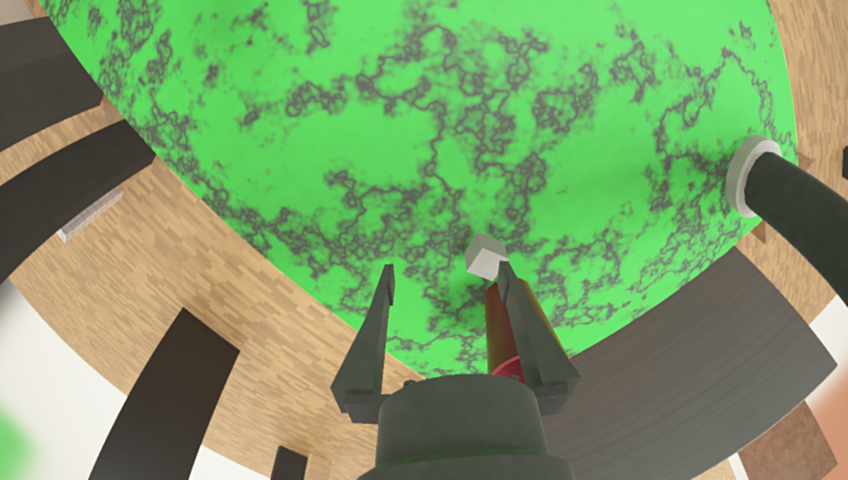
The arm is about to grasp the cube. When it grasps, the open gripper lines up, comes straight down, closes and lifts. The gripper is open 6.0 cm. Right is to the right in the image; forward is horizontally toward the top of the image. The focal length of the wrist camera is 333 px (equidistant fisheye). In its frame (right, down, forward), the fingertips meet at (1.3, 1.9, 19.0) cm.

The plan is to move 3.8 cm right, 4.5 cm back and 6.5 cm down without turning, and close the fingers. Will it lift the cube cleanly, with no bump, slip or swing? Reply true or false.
true
